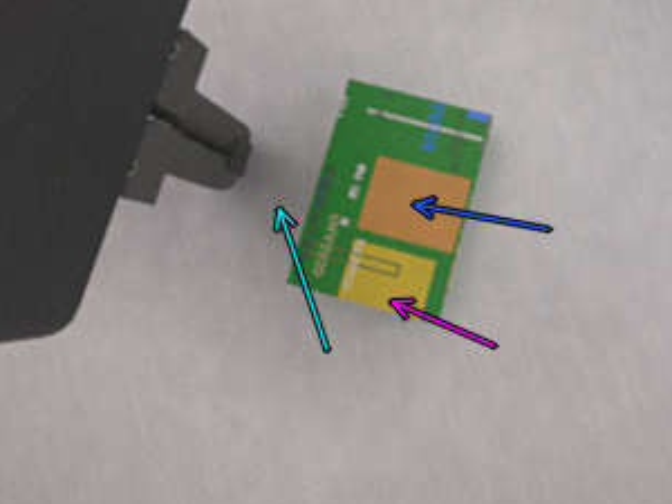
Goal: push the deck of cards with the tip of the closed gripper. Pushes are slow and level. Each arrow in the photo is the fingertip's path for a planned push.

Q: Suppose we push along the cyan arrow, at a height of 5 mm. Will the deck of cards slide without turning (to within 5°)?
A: No.

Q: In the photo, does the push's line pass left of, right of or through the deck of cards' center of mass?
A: Left of it

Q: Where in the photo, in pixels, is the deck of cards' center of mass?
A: (394, 200)

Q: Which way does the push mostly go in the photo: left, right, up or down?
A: up

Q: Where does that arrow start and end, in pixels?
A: From (327, 349) to (279, 210)
